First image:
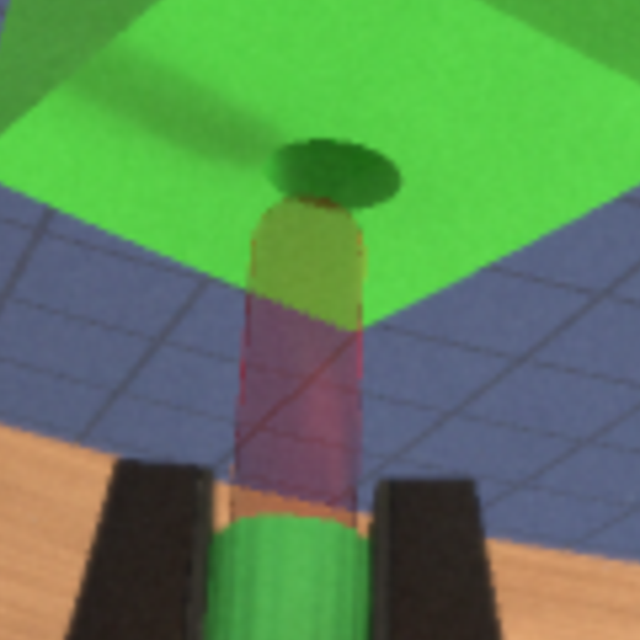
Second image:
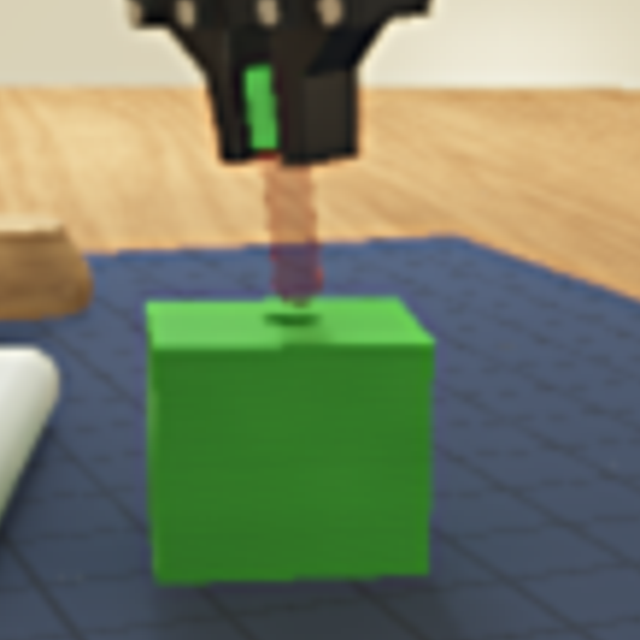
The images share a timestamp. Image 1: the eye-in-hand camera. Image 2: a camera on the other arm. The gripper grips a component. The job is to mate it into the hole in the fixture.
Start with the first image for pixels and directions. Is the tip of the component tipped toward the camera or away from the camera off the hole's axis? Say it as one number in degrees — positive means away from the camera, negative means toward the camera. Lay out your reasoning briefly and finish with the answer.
If it were straight, the component would be seen about 60° from end-on
It's seen about 55° from end-on
Its back end leans 60 - 55 = 5° toward the camera, so its tip points away from the camera
Answer: +5

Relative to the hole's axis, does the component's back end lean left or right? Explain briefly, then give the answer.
Tip at (310, 205)
30 mm back along its center line: (290, 581)
If it were straight, that would be at (262, 593)
The difference has a component of 26.3 px right
At about 15.77 px/mm, that's 26.3 / 15.77 = 1.7 mm
Its back end leans asin(1.7 / 30) = 3° that way, so its tip points left
Answer: Right

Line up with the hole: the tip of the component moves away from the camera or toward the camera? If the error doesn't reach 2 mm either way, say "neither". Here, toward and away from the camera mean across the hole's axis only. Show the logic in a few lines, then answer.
The first image: tip at (310, 205), hole at (333, 176)
The second image: tip at (300, 306), hole at (292, 319)
Let g be the gap along the axis, d the offset away from the first image's camera, and s the offset to the right in the first image
s ≈ -1.4 mm
In the first image it looks 2.4 mm out along the axis: 0.86 g + 0.51 d = 2.4
In the second image it looks 1.5 mm across the axis (right is positive): 0.79 d - 0.61 s = 1.5
Solving: g = 2.3 mm, d = 0.8 mm
Answer: neither
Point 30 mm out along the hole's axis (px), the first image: (288, 559)
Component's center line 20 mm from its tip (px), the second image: (288, 189)
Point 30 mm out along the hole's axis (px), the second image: (293, 141)
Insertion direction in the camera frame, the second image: [-0.02, 0.98, 0.20]
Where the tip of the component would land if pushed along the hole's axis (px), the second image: (300, 320)
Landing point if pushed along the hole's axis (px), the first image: (313, 178)

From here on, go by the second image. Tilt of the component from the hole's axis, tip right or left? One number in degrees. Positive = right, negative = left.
+6

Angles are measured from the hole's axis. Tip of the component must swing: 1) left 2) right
1
